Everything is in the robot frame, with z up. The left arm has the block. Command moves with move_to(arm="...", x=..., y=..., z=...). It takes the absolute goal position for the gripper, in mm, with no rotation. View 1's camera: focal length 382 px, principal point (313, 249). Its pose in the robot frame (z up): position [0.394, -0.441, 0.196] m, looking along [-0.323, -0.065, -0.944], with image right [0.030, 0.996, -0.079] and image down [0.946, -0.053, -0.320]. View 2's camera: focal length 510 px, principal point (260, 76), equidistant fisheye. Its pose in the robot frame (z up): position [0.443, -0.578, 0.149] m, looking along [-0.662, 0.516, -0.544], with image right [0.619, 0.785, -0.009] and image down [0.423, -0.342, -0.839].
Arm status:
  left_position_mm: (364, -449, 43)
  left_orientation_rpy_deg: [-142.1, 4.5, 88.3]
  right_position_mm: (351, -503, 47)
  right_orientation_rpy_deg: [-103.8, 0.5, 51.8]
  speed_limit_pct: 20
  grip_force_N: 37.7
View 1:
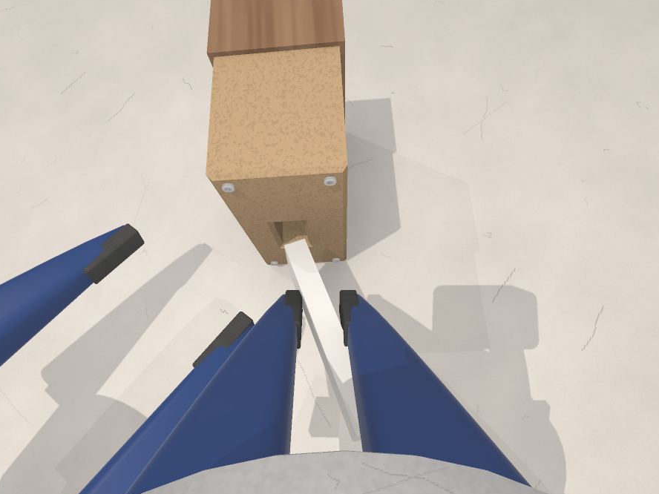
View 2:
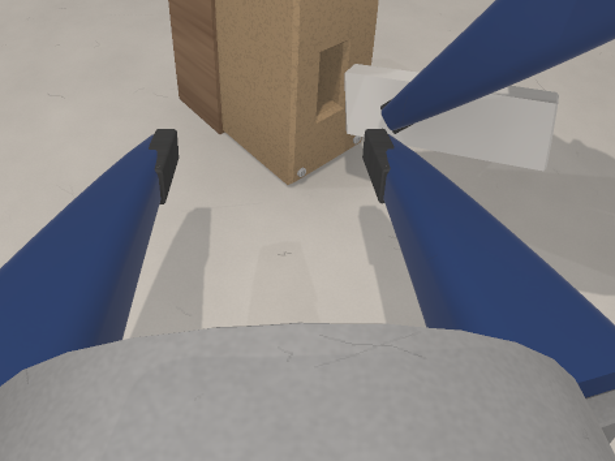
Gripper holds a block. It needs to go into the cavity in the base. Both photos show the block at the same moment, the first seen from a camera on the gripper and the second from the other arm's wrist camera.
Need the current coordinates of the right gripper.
(351, -503, 47)
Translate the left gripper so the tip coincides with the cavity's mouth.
move_to(arm="left", x=356, y=-450, z=47)
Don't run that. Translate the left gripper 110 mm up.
move_to(arm="left", x=364, y=-449, z=153)
